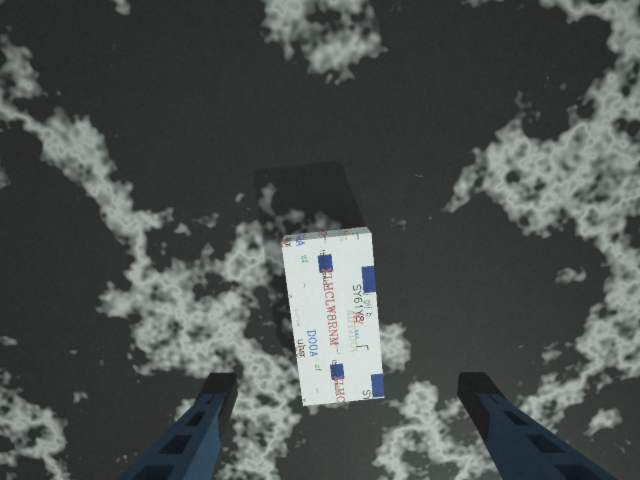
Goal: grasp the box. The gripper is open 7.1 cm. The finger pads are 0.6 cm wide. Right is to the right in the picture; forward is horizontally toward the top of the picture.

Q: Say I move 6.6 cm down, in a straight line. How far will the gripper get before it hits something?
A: All the way

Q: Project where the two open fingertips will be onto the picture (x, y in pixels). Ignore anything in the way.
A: (266, 305) and (407, 305)
